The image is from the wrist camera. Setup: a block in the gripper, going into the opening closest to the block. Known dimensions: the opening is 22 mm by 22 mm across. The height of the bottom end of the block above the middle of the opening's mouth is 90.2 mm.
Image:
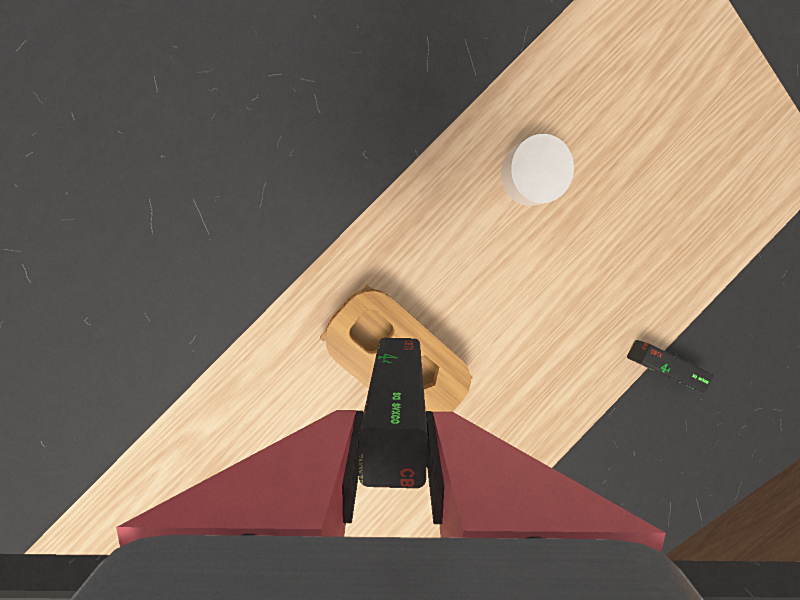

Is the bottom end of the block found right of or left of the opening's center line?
Right
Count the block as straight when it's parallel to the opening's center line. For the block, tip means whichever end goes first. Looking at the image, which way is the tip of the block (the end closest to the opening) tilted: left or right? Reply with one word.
right
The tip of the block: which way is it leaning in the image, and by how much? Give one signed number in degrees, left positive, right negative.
-10°
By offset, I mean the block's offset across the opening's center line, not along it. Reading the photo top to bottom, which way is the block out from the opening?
Toward the top
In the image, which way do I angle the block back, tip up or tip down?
Tip down
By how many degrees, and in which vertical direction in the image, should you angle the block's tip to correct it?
7° down
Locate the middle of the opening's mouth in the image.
(371, 331)
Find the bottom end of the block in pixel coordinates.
(399, 357)
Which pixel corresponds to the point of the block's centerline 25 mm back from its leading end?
(397, 389)
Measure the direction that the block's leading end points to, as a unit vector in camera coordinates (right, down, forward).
[0.02, -0.24, 0.97]
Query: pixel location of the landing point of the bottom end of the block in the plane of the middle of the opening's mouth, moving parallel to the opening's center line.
(375, 316)
